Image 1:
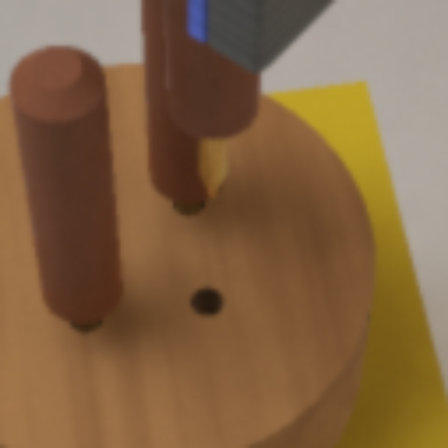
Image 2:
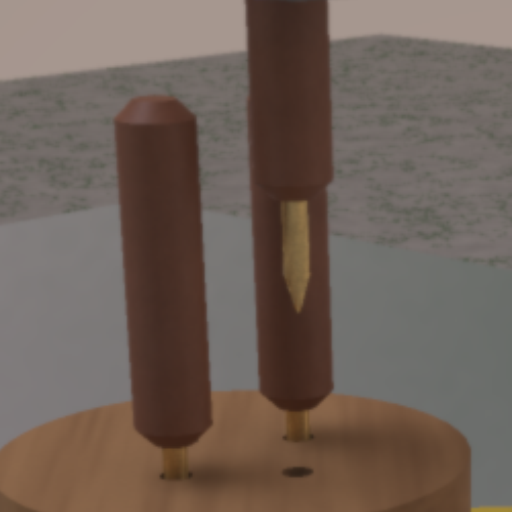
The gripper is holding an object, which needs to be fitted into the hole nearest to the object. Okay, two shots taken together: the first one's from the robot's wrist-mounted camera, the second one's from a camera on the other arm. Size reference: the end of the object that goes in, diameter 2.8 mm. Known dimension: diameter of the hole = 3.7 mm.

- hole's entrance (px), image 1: (207, 301)
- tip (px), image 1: (213, 195)
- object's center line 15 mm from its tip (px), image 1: (213, 100)
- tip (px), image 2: (298, 312)
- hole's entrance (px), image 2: (297, 472)
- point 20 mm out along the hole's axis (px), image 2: (290, 296)
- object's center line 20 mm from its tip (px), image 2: (291, 128)
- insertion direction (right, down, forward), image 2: [0.00, 0.94, 0.34]
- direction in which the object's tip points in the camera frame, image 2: [0.00, 0.94, 0.34]
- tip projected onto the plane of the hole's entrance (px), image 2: (304, 468)
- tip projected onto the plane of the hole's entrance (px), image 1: (212, 292)
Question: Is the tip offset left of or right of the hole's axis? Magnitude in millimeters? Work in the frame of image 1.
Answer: 0.6 mm right
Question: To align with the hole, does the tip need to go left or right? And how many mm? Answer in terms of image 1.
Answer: 0.6 mm left
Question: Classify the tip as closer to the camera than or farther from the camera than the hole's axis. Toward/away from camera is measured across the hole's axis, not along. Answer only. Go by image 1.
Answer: farther
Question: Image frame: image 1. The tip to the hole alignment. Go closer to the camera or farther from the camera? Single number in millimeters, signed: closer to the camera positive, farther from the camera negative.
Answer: 1.2
